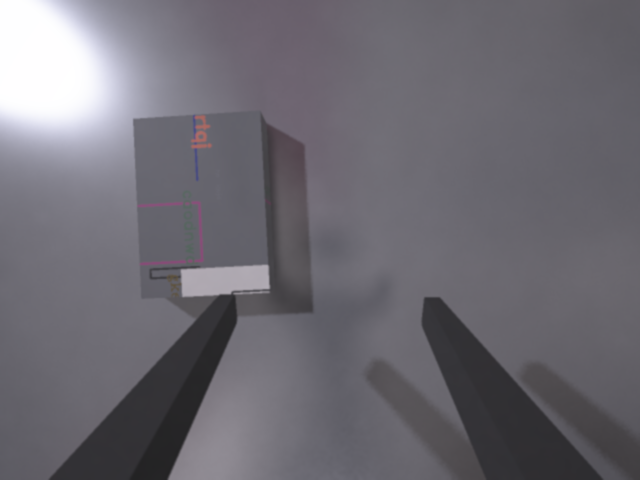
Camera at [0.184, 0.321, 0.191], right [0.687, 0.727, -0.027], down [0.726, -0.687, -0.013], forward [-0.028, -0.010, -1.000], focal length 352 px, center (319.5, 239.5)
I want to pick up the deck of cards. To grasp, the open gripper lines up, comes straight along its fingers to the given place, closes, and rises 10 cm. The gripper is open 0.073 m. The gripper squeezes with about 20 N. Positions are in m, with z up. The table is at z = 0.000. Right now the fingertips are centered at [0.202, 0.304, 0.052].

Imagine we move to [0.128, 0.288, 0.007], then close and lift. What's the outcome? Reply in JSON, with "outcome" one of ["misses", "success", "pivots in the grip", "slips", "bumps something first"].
{"outcome": "success"}

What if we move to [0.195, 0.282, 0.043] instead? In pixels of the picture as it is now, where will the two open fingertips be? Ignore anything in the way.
[193, 325] and [366, 328]

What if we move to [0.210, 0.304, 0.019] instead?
[265, 306] and [415, 308]
